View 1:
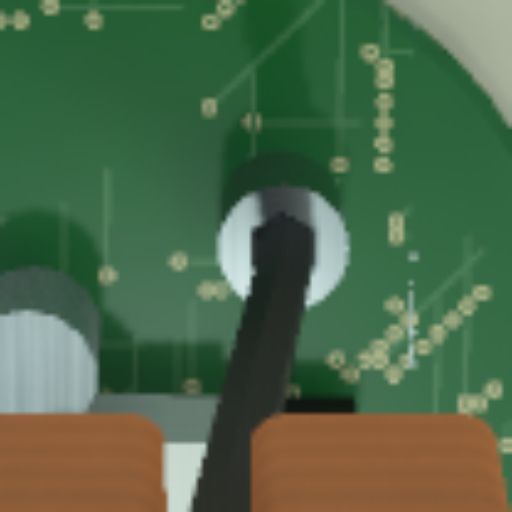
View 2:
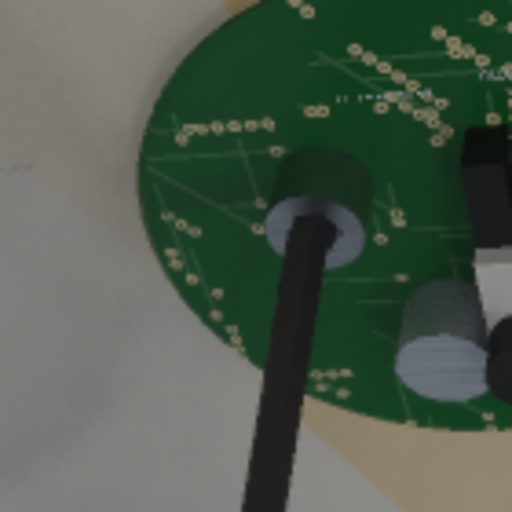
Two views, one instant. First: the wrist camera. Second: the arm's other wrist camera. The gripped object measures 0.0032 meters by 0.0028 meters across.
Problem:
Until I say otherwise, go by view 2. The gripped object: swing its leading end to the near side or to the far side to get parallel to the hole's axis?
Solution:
far side
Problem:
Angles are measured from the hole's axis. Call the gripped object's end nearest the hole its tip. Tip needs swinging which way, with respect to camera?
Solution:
Away from the camera.
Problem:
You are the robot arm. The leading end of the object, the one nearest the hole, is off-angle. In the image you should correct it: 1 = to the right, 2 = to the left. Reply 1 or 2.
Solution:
1
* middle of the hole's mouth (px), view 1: [283, 248]
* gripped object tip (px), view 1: [289, 245]
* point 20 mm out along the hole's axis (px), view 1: [298, 432]
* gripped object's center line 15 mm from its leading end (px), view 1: [259, 371]
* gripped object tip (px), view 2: [308, 233]
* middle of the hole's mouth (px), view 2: [314, 233]
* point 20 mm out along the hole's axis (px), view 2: [268, 454]
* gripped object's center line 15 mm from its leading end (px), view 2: [279, 414]
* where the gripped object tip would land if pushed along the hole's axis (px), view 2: [309, 230]
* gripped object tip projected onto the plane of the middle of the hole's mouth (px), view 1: [289, 242]
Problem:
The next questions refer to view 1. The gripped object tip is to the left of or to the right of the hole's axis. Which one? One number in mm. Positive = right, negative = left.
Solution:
0
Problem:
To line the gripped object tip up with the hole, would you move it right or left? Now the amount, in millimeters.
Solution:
0 mm
